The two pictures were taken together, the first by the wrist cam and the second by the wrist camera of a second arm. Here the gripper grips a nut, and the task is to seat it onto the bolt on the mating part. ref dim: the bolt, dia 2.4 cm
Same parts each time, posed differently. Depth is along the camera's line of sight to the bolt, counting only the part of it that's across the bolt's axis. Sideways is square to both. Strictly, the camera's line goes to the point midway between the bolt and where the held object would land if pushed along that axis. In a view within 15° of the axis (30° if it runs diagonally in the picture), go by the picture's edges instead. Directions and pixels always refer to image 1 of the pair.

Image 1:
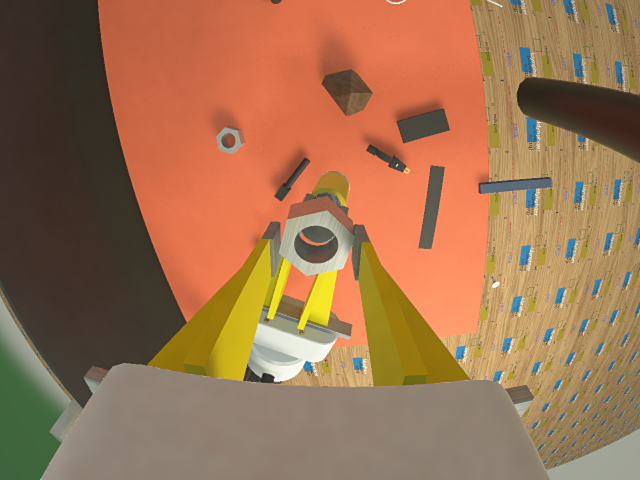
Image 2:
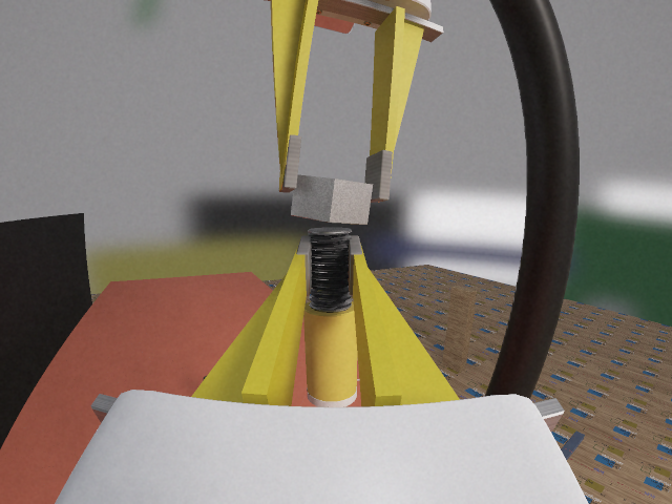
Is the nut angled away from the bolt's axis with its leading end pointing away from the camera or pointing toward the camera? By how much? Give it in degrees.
Toward, 2.9°

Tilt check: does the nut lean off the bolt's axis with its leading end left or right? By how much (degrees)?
Left, 7.9°

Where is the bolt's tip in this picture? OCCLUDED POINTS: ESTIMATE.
[318, 227]

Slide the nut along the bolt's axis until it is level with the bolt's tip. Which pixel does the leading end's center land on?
[318, 224]

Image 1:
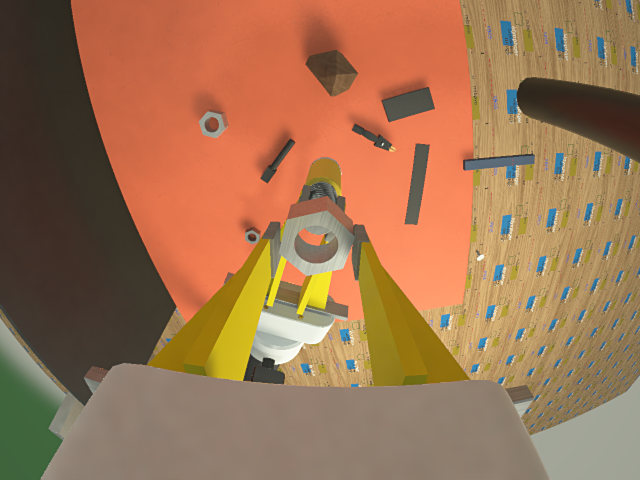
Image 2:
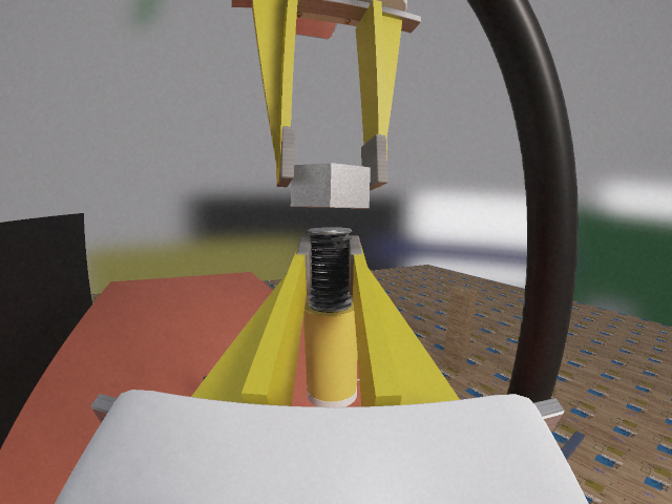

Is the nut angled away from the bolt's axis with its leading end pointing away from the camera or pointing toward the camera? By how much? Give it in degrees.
Away, 0.4°

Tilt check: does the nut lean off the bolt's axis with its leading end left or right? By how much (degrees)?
Left, 2.0°

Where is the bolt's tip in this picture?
[318, 219]

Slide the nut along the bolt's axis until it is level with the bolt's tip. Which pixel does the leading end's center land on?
[318, 219]

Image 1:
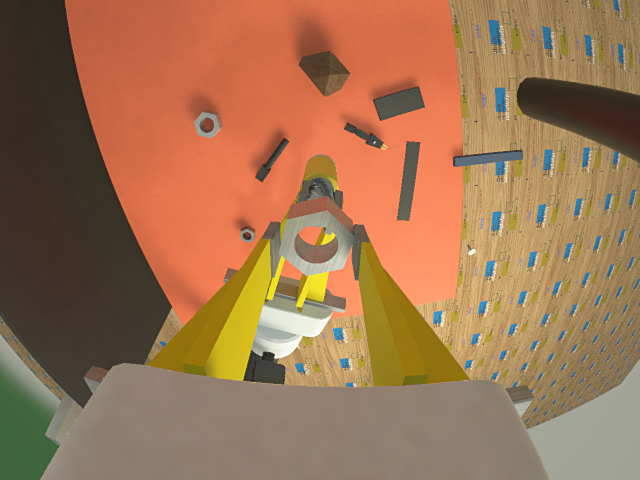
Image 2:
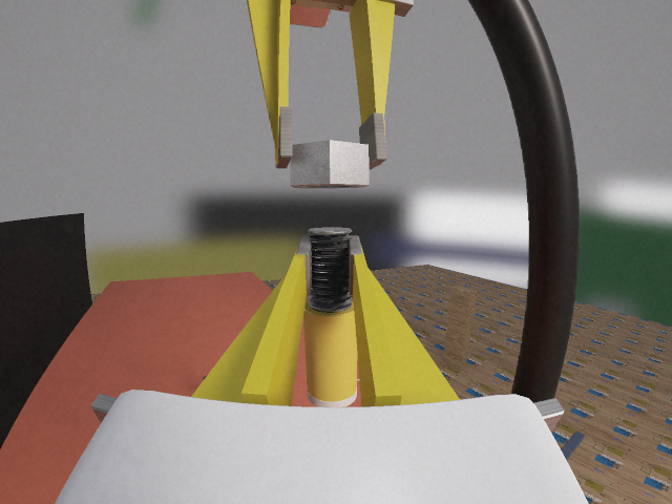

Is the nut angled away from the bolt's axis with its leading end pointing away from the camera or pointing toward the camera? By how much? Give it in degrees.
0.0°

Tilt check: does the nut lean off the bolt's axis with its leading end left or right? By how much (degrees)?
0.0°

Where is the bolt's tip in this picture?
[318, 212]

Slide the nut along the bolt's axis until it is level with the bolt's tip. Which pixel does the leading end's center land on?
[318, 212]

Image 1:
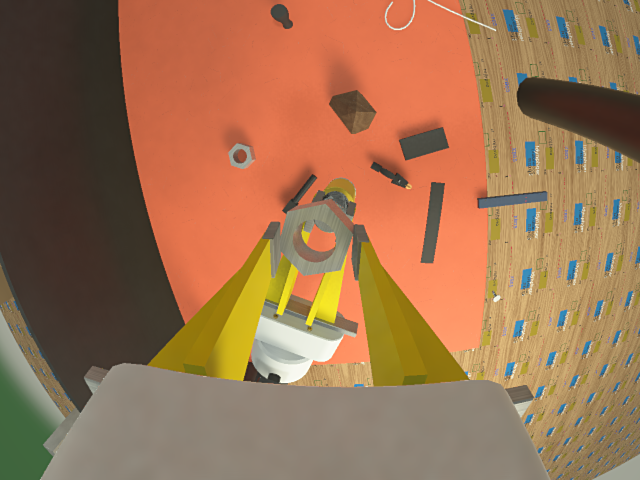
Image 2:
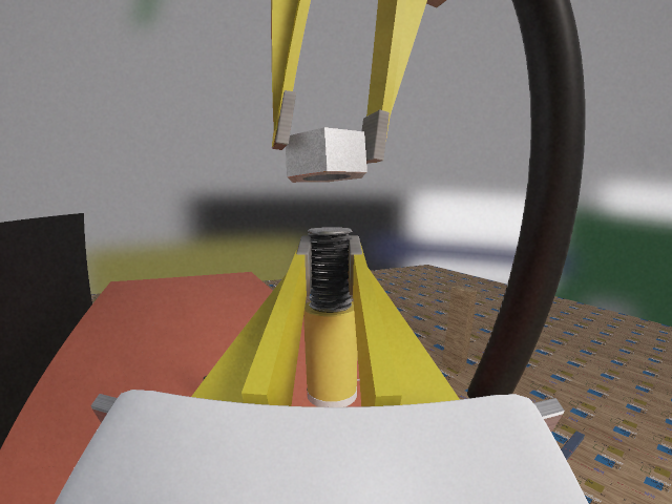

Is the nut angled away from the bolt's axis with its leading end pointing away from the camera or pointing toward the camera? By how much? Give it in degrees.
Away, 2.2°

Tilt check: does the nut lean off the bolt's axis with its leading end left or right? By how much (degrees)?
Right, 3.3°

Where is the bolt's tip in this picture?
[329, 217]

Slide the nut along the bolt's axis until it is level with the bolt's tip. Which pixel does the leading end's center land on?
[326, 221]

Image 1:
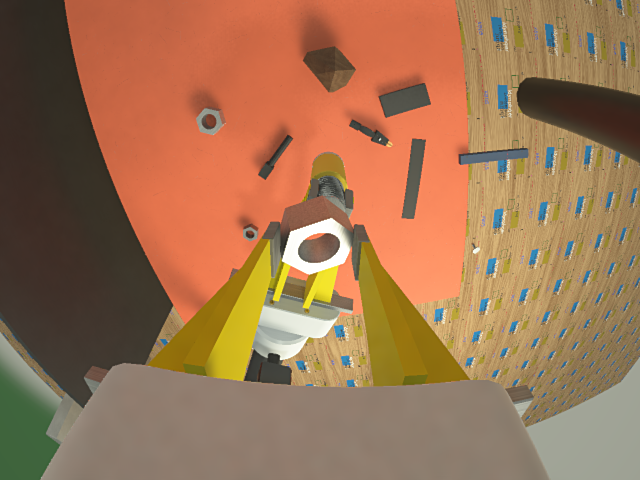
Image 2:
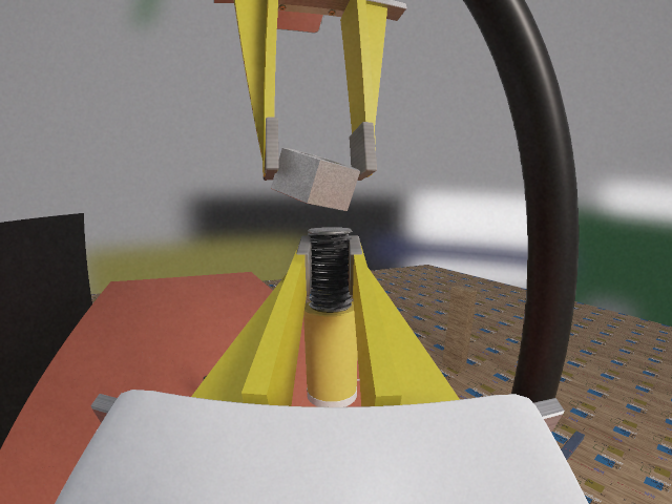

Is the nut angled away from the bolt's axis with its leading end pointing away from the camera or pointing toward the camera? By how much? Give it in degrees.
Toward, 13.5°

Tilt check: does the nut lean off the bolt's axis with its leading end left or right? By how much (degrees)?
Left, 14.9°

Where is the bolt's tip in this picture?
[328, 212]

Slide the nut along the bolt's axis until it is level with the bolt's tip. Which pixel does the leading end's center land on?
[312, 212]

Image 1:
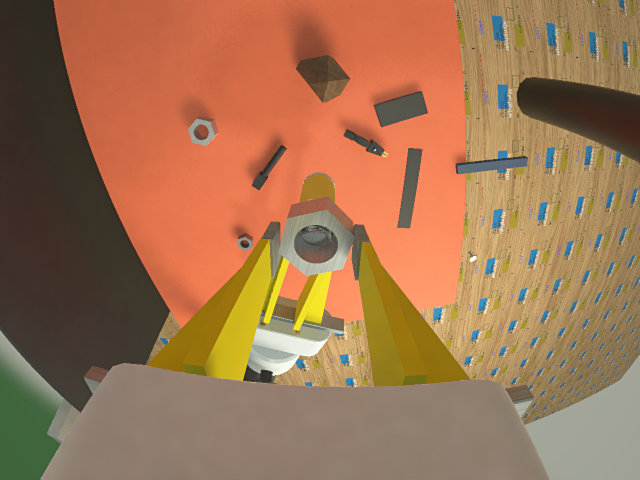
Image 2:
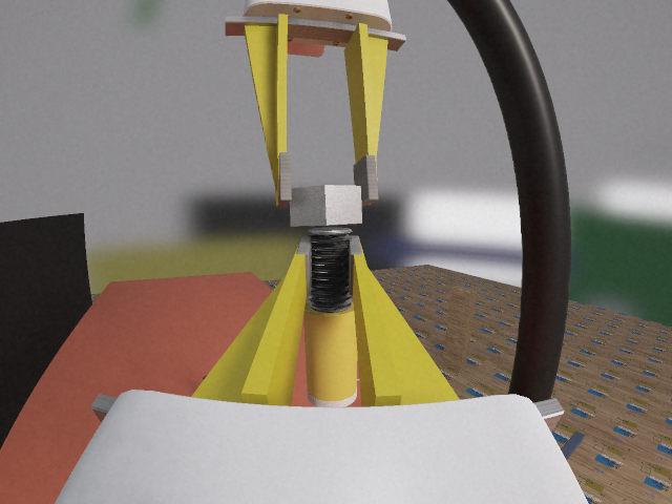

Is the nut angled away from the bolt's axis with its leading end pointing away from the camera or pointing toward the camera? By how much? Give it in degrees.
Away, 3.0°

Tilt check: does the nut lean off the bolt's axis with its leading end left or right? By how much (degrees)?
Right, 1.3°

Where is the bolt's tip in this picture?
[314, 246]

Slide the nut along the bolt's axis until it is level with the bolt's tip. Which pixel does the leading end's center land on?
[317, 227]
